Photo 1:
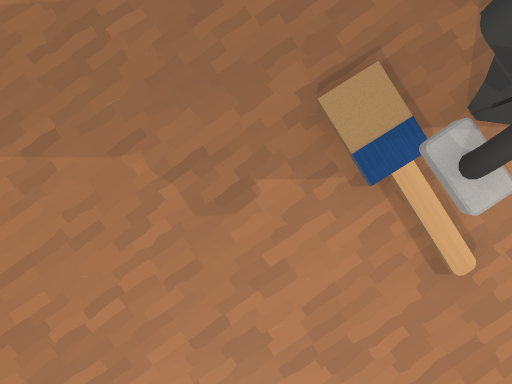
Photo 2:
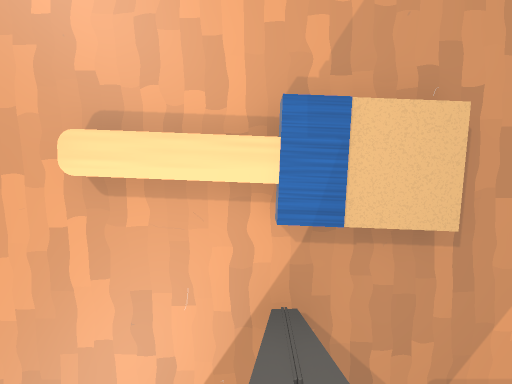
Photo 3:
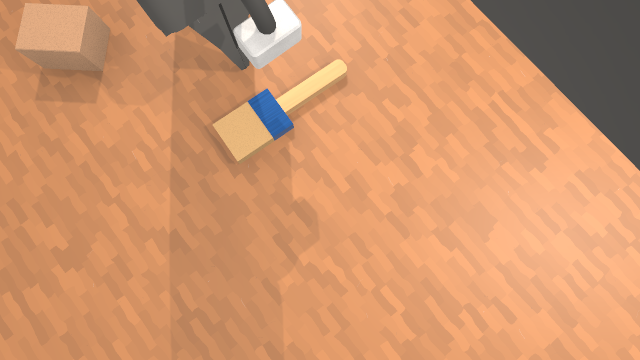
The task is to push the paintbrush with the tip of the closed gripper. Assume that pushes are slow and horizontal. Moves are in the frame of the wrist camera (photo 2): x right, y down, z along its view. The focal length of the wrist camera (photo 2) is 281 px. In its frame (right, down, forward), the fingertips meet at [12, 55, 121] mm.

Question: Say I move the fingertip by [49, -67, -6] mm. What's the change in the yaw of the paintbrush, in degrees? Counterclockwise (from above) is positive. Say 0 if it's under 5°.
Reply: 21
